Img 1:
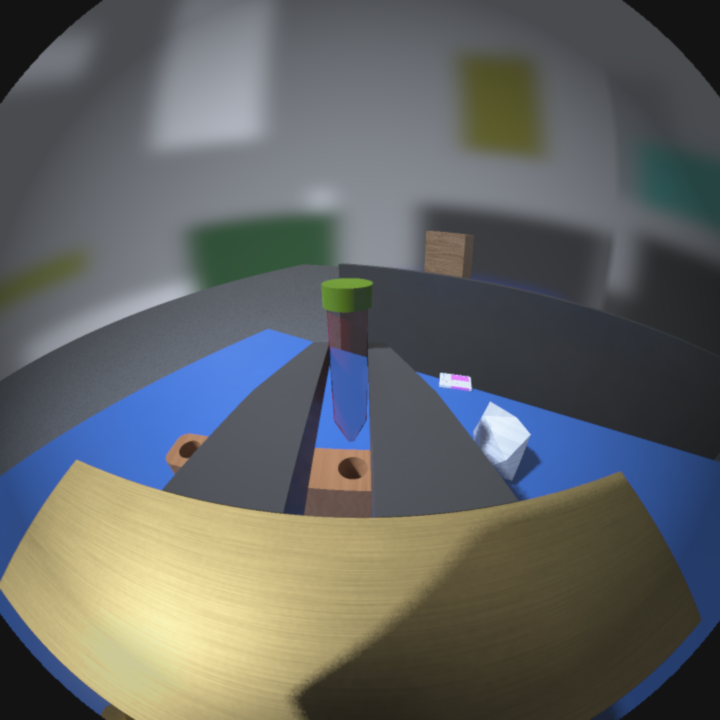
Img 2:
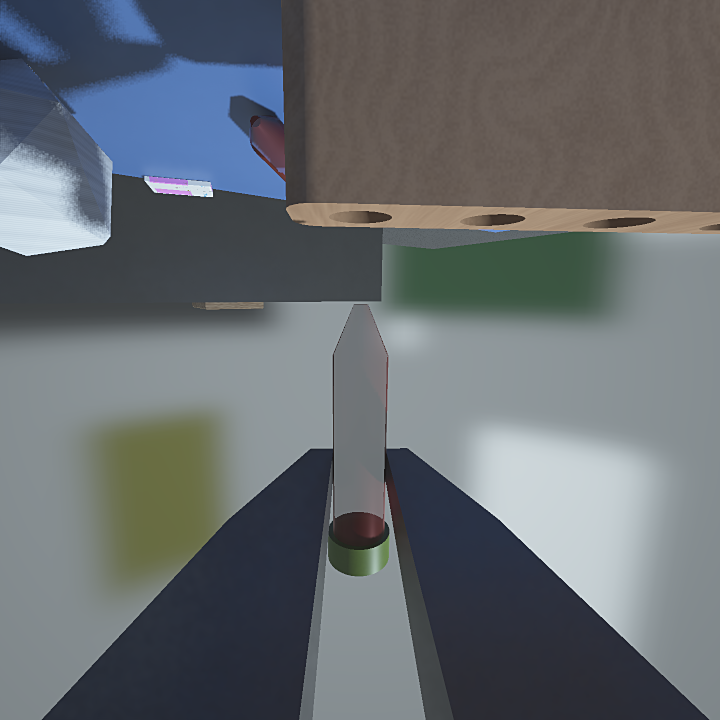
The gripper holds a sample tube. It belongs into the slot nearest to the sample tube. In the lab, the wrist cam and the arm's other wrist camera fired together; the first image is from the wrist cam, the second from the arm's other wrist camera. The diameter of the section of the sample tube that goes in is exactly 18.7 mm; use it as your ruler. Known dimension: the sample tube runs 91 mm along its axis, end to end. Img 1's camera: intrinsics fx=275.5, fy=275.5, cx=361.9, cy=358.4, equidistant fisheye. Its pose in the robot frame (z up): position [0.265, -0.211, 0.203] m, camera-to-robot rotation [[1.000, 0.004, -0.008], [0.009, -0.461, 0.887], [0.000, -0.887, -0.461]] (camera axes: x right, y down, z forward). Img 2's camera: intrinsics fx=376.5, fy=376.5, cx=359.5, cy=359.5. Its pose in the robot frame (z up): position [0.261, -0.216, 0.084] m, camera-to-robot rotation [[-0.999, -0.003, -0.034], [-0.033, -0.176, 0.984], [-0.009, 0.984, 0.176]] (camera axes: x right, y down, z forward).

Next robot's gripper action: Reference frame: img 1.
It's lined up and straight, so push it straight in.
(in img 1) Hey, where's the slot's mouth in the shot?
(352, 467)
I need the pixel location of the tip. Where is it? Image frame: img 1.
(351, 439)
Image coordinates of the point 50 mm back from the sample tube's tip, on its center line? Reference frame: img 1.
(348, 365)
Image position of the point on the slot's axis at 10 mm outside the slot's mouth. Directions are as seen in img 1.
(352, 458)
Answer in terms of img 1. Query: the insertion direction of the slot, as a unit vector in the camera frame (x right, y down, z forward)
[0.00, 0.89, 0.46]
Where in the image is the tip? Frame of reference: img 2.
(361, 304)
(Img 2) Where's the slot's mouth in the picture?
(360, 217)
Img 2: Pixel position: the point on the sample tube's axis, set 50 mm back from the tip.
(359, 448)
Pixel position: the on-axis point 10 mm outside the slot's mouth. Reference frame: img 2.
(360, 250)
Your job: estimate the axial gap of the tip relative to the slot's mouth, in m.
0.027 m
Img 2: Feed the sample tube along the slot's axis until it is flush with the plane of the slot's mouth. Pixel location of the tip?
(361, 217)
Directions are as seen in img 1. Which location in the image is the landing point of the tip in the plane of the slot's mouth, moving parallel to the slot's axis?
(352, 467)
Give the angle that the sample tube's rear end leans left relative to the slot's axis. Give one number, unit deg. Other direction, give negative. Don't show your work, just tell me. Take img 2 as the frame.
0.0
